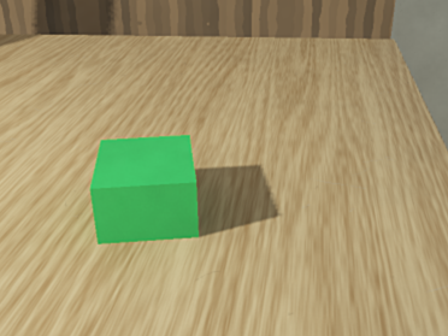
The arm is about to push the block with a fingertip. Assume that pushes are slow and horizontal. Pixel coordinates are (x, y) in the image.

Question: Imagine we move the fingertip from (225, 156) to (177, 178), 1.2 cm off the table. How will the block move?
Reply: It slides, and turns counterclockwise by about 5° (seen from above).
